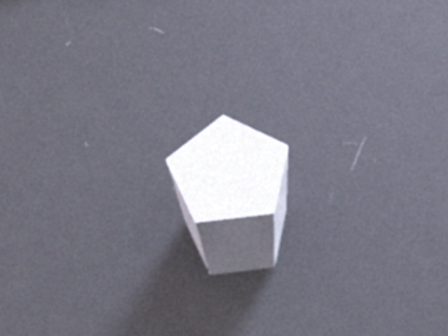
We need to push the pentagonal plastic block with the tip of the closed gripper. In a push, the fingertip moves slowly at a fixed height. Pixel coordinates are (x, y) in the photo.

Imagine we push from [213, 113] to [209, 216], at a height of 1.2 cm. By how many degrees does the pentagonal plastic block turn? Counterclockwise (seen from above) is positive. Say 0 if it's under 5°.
28
